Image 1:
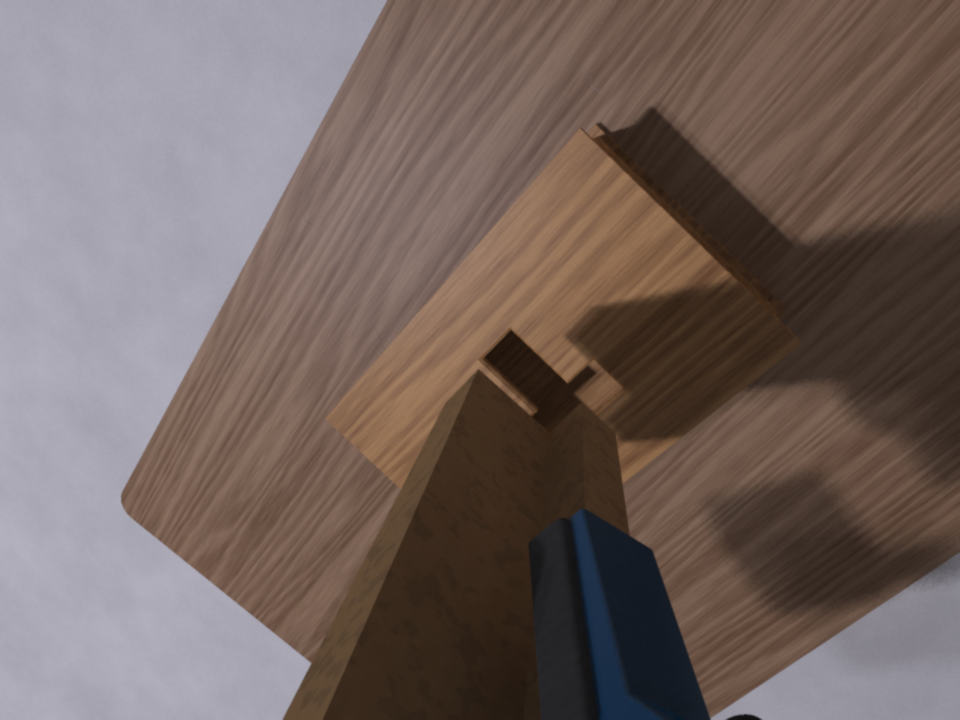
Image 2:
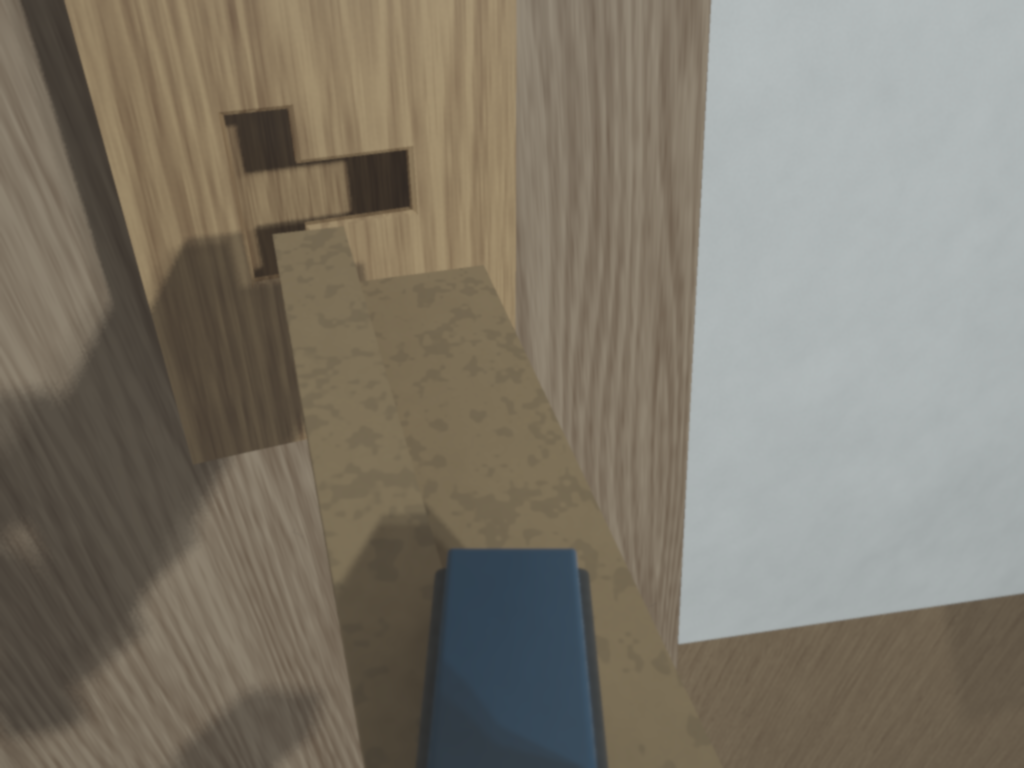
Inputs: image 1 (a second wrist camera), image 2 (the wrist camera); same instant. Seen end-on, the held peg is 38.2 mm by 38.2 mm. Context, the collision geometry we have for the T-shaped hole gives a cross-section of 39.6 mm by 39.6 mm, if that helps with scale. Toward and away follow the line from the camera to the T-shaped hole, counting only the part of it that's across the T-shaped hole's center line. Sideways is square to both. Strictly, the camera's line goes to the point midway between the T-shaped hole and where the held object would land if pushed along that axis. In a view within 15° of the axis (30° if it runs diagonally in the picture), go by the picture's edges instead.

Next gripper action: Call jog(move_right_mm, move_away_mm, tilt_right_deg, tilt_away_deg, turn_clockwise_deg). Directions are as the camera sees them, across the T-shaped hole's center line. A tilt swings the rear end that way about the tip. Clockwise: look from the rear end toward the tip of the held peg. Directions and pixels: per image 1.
jog(-0.1, 6.2, -6, 7, 0)
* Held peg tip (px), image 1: [513, 432]
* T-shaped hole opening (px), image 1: [538, 386]
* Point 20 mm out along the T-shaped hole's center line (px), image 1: [525, 410]
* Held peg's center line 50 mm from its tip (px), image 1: [493, 528]
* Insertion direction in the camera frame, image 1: [0.28, -0.34, 0.90]
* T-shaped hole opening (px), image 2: [328, 193]
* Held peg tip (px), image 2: [387, 306]
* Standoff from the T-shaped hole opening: 46.7 mm
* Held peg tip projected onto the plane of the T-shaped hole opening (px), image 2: [339, 216]
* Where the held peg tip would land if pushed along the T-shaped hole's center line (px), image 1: [547, 371]
